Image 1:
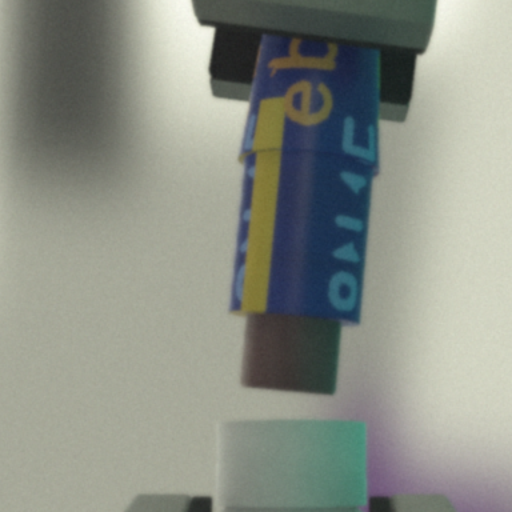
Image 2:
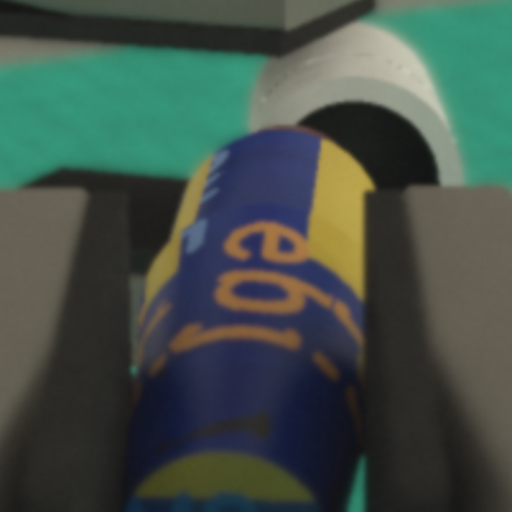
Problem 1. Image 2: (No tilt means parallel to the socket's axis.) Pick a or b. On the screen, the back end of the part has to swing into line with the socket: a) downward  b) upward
b
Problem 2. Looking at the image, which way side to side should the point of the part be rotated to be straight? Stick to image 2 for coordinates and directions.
Left
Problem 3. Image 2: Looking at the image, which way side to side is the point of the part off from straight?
Right
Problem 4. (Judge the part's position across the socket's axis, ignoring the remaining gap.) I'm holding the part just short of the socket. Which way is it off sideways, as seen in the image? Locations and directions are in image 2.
Left.
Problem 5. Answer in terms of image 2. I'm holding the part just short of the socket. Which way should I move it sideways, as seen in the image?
Right.
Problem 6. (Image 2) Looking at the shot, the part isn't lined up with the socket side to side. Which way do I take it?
Right
